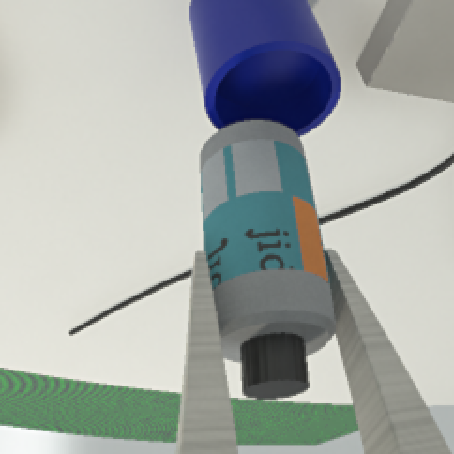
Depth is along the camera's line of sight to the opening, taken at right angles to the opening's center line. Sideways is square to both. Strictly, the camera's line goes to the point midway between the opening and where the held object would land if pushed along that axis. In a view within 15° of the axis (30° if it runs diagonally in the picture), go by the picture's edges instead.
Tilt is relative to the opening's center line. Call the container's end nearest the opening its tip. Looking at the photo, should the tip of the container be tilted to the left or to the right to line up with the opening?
To the left.
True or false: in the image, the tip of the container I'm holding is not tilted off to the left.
True
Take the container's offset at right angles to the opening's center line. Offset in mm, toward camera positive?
-13.9 mm
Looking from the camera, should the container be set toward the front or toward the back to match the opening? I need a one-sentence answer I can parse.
It should be set toward the front.
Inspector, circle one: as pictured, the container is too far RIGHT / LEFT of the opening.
Left
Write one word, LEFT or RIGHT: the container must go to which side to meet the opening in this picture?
RIGHT
